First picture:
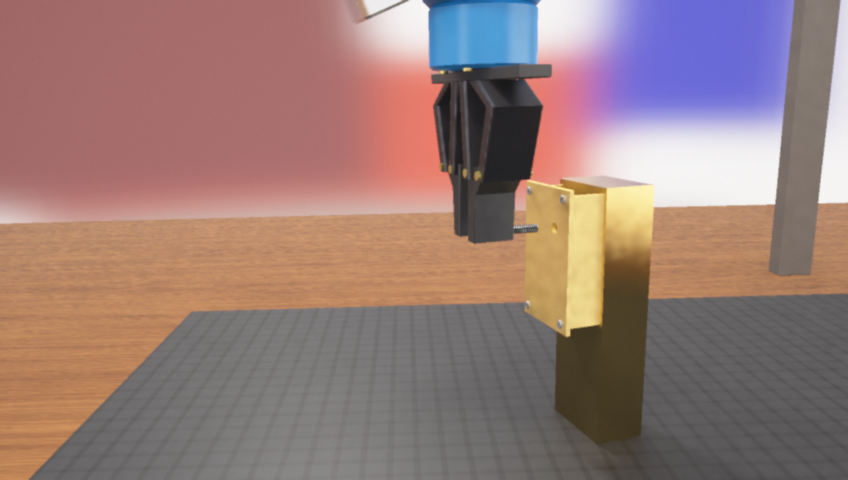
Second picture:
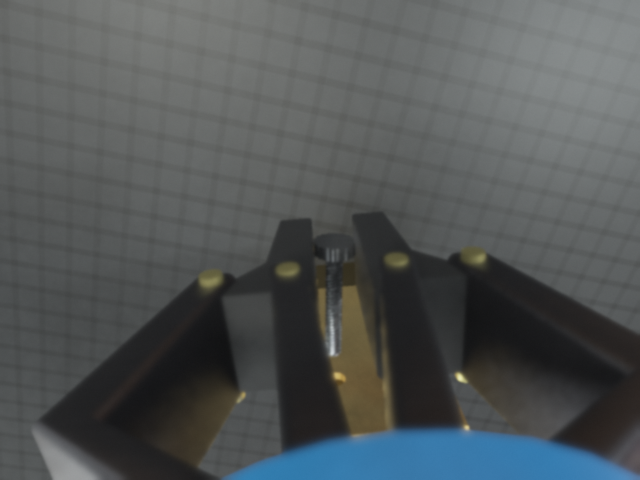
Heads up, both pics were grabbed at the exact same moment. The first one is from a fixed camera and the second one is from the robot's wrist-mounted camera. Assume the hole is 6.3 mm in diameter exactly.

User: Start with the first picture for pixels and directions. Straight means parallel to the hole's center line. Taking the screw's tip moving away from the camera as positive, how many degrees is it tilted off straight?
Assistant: -5°

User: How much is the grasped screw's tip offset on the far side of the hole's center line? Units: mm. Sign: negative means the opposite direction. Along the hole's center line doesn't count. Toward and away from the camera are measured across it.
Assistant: -0.2
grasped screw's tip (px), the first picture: [536, 228]
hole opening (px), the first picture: [554, 228]
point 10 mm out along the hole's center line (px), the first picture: [538, 229]
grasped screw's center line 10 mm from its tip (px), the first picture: [520, 229]
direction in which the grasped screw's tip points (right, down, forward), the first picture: [0.97, -0.08, 0.23]
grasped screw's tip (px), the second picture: [333, 351]
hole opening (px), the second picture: [335, 379]
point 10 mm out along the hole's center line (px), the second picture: [333, 353]
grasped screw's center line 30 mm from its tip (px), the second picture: [334, 263]
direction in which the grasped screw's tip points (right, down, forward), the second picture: [0.00, 0.92, 0.38]
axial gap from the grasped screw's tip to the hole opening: 11.3 mm
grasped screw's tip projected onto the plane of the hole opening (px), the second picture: [335, 381]
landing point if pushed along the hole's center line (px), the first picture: [554, 226]
